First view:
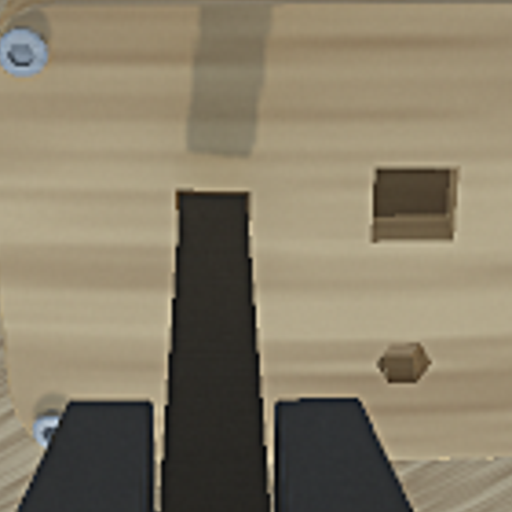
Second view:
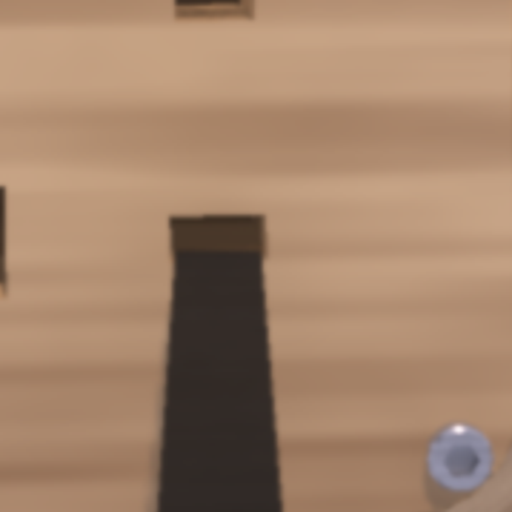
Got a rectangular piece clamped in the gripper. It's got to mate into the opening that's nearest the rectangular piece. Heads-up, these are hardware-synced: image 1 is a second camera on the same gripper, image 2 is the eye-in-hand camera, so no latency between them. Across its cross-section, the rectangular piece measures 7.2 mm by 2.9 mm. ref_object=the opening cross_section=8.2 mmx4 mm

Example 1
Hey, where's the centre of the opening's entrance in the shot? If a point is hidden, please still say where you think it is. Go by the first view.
(213, 206)
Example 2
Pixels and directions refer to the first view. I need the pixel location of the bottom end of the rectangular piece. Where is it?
(213, 206)
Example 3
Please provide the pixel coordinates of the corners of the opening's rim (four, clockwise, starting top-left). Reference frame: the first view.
(175, 190), (249, 190), (249, 221), (176, 221)
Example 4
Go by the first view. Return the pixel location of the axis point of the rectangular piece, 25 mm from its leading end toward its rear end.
(213, 301)
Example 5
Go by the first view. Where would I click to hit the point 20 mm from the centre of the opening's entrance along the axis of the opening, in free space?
(205, 303)
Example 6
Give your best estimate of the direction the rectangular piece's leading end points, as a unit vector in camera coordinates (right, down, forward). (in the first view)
[0.01, -0.15, 0.99]
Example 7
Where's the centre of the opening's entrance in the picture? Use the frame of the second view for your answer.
(218, 238)
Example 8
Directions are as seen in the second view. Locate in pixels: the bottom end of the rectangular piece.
(218, 265)
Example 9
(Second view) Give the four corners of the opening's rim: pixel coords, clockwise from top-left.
(169, 215), (266, 213), (267, 260), (169, 262)
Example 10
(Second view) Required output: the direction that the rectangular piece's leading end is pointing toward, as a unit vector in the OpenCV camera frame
[0.01, -0.15, 0.99]
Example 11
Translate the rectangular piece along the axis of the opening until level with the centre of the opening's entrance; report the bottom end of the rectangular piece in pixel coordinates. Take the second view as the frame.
(216, 257)
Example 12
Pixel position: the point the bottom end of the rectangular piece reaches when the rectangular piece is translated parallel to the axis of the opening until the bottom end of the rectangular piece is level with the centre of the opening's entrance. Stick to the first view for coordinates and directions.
(214, 193)
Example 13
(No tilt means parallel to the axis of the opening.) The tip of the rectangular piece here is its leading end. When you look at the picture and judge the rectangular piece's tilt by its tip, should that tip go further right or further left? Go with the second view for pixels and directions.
The tip should go further left.
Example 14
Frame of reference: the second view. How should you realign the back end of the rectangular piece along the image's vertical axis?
Tilt it up
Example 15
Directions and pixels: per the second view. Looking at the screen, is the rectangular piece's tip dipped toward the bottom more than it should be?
No
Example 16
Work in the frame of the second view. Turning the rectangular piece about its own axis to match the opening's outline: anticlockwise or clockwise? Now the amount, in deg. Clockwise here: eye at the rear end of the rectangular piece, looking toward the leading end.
0 degrees
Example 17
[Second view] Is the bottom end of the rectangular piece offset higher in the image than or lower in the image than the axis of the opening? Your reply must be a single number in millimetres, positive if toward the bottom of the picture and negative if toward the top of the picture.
1.6
